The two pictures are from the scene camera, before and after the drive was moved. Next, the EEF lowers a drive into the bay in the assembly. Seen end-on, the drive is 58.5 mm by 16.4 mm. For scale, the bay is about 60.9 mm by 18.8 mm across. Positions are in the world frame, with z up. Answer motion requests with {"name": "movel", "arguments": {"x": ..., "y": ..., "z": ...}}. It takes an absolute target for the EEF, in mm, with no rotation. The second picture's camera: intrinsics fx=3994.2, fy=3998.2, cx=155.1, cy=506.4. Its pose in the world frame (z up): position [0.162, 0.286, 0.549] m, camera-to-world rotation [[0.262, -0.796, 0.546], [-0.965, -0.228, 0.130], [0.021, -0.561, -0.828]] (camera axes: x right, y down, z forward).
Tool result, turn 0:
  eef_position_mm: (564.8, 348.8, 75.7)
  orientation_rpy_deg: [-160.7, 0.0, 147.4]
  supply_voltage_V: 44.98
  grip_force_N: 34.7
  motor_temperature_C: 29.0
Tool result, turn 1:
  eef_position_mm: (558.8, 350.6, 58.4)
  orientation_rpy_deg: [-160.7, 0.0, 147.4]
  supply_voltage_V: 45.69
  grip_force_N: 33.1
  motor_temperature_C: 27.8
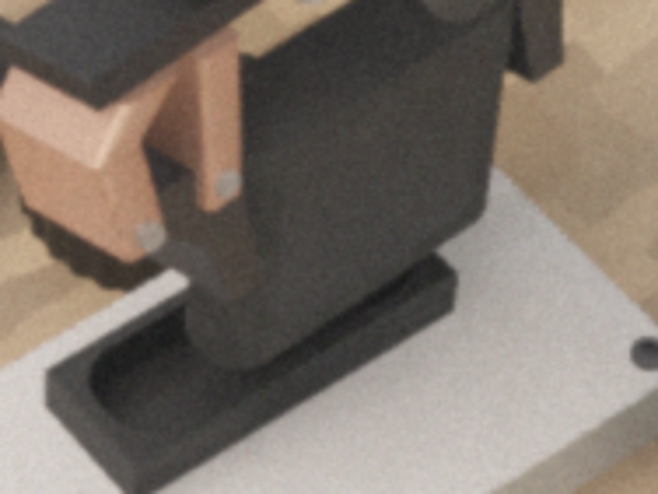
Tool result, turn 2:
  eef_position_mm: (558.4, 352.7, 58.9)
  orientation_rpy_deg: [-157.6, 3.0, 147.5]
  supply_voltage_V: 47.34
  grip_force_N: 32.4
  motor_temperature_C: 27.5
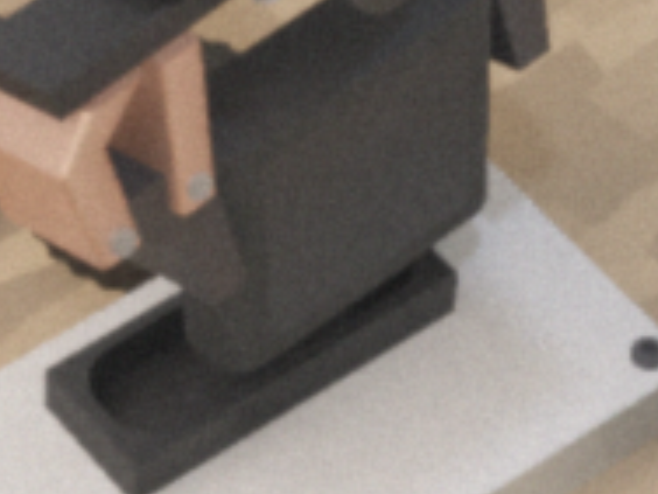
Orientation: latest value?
[-157.6, 3.0, 147.5]
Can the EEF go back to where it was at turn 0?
{"name": "movel", "arguments": {"x": 564.8, "y": 348.8, "z": 75.7}}
